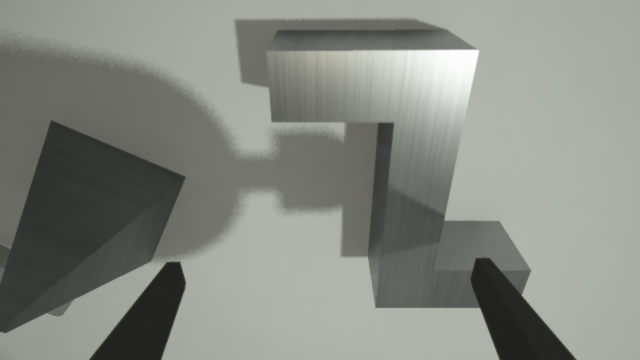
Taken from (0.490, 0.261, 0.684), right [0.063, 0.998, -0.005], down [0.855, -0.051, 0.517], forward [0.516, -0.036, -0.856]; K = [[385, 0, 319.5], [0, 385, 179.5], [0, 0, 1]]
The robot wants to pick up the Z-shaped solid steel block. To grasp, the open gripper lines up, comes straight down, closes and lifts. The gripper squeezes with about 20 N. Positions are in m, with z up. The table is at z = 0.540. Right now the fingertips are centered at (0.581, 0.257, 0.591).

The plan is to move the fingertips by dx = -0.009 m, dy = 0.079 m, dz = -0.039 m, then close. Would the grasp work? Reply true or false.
false

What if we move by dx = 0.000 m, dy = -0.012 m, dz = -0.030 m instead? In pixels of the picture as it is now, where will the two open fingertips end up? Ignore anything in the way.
(176, 219) and (416, 215)

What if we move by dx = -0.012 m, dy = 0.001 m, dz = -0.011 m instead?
(186, 222) and (470, 218)

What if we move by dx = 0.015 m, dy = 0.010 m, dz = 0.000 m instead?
(221, 302) and (495, 299)

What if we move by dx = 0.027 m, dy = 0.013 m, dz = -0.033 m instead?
(251, 259) and (469, 257)

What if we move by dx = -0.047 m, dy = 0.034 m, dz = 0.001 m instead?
(267, 136) and (634, 129)

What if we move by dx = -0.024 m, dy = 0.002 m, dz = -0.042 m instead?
(207, 150) and (451, 145)
